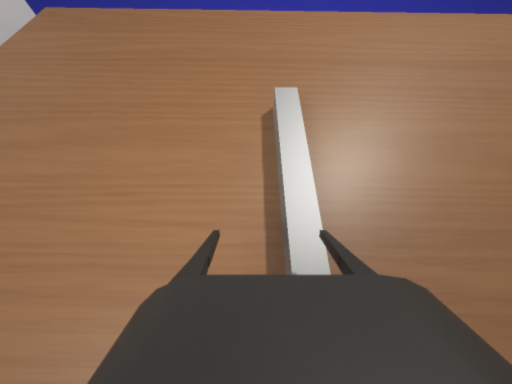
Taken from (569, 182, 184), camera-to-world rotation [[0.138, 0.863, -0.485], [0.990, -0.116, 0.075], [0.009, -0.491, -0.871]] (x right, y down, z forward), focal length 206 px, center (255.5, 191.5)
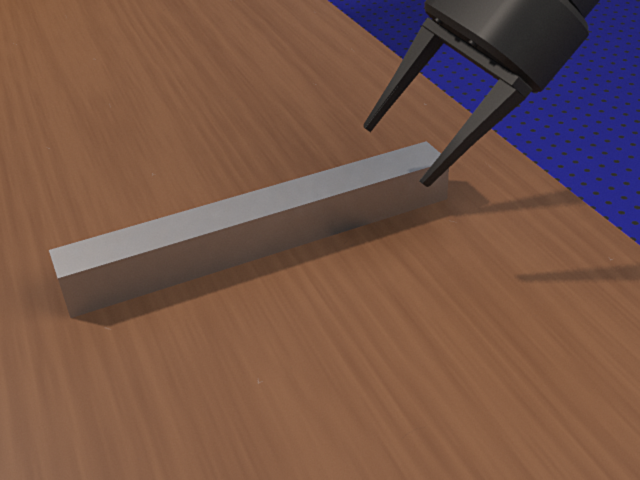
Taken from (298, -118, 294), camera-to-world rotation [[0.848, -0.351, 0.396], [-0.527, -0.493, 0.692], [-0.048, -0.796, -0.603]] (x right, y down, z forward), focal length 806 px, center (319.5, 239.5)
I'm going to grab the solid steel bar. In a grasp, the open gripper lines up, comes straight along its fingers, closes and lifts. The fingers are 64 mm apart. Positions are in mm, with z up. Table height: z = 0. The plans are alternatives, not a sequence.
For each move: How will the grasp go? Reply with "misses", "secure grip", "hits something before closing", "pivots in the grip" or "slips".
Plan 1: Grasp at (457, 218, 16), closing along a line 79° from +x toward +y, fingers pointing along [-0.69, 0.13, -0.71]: hits something before closing
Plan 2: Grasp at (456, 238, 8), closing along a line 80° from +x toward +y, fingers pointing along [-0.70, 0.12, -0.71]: secure grip
